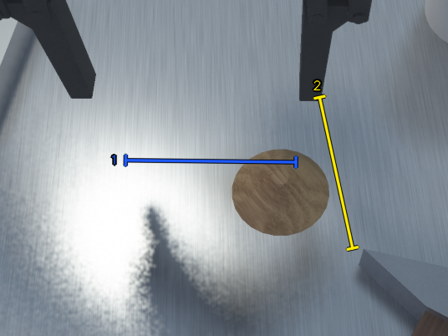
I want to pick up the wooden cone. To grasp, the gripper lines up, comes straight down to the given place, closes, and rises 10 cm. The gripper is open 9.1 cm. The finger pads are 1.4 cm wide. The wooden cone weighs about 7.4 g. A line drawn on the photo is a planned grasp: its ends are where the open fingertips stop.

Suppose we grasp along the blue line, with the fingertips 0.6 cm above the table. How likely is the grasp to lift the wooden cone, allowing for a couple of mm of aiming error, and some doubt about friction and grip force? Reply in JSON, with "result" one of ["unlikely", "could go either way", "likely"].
{"result": "unlikely"}
